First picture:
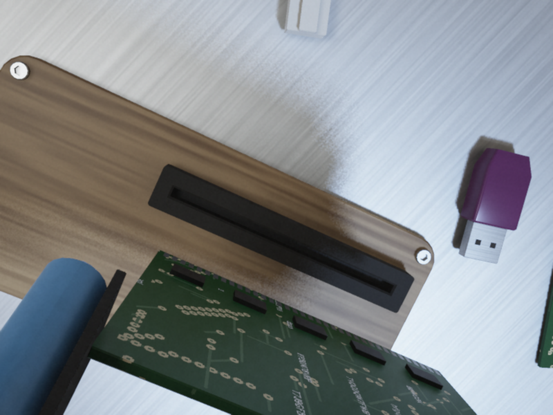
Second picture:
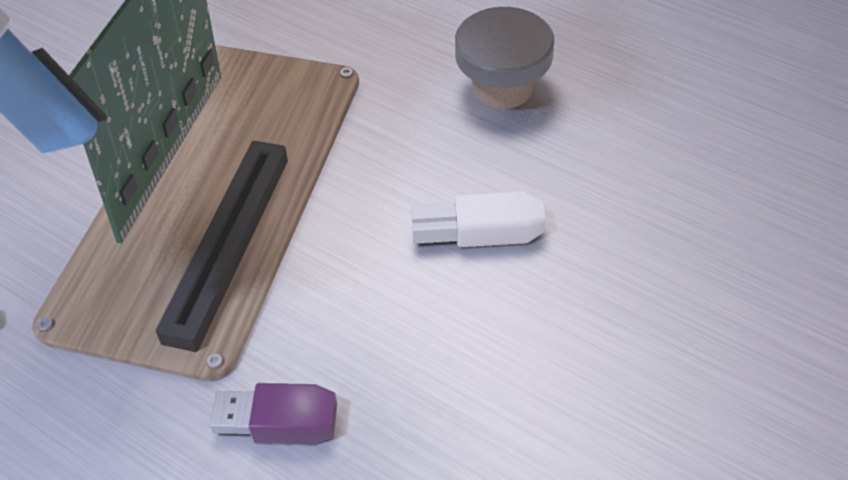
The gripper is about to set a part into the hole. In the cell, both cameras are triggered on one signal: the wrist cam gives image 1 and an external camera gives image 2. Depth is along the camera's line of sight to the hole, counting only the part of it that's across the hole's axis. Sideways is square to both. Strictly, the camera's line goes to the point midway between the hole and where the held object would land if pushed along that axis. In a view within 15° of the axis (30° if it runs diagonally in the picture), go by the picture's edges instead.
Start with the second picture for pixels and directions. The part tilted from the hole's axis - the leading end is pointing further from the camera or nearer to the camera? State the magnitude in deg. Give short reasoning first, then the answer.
Leading end at [173, 154]
50 mm back along its center line: [138, 20]
If it were straight, that would be at [132, 24]
The difference has a component of 2.5 px further from the camera
At about 2.35 px/mm, that's 2.5 / 2.35 = 1.1 mm
Its back end leans asin(1.1 / 50) = 1° that way, so its leading end points nearer to the camera
So: nearer, 1°

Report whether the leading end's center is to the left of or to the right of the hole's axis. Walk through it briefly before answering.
Leading end at [173, 154], hole at [224, 232]
Gap along the axis ≈ 38.5 mm
Pushed straight in, it lands at [198, 235]
Its miss has a component of 26.6 px to the left
Scale that way ≈ 3.08 px/mm
Offset = 26.6 / 3.08 = 8.6 mm
So: left

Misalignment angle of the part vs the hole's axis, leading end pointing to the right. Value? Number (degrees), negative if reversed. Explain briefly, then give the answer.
Leading end at [173, 154]
50 mm back along its center line: [138, 20]
If it were straight, that would be at [132, 24]
The difference has a component of 7.3 px to the right
At about 3.85 px/mm, that's 7.3 / 3.85 = 1.9 mm
Its back end leans asin(1.9 / 50) = 2° that way, so its leading end points to the left
So: -2

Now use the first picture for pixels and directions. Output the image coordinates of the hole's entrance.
[286, 242]

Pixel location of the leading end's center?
[302, 315]

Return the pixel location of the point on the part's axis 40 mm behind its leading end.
[332, 393]

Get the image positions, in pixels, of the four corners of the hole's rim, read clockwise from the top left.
[174, 187], [393, 285], [389, 293], [170, 196]

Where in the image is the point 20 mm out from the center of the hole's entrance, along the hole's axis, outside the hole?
[295, 259]

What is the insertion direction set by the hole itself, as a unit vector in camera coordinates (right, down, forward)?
[-0.11, -0.16, 0.98]

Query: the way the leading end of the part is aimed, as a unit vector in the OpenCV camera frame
[-0.09, -0.12, 0.99]

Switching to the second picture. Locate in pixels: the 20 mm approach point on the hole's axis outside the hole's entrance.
[213, 192]

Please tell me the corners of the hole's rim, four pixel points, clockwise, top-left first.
[260, 152], [267, 154], [184, 323], [176, 321]

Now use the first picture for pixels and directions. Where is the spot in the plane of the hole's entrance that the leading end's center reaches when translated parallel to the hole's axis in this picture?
[284, 271]

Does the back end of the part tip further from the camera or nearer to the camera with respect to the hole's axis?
nearer

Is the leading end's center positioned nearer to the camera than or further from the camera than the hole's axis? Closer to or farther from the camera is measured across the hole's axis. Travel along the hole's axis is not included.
further
